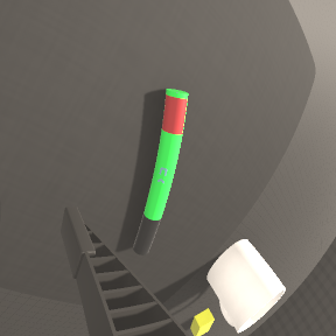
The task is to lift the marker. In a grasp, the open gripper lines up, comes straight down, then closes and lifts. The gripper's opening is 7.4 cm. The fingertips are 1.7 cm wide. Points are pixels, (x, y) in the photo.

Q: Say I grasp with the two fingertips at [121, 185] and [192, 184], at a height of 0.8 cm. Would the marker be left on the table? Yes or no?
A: No
